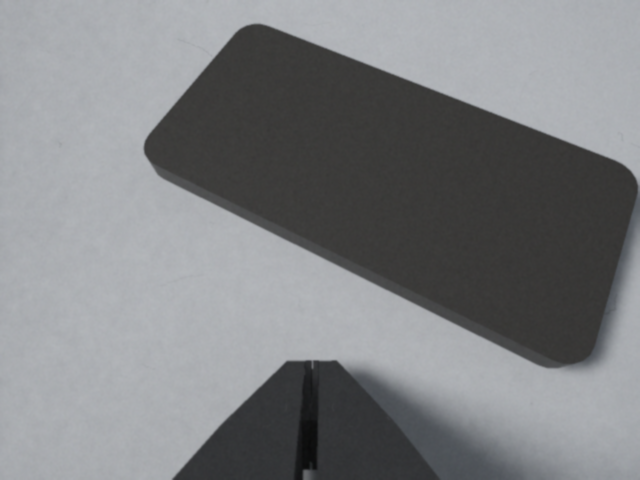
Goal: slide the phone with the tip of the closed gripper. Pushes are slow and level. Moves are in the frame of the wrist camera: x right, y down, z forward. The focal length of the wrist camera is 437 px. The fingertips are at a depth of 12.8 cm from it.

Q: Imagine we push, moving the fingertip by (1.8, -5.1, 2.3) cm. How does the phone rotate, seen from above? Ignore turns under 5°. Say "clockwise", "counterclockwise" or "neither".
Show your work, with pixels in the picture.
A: The push goes from (312, 380) to (366, 210).
In the picture, it goes mostly up.
The center of mass is at (382, 169).
The push's line passes through the center of mass.
Pushing up, through the center of mass, slides it with almost no turn.
Answer: neither

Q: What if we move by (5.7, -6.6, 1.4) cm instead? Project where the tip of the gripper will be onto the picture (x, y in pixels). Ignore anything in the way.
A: (488, 164)
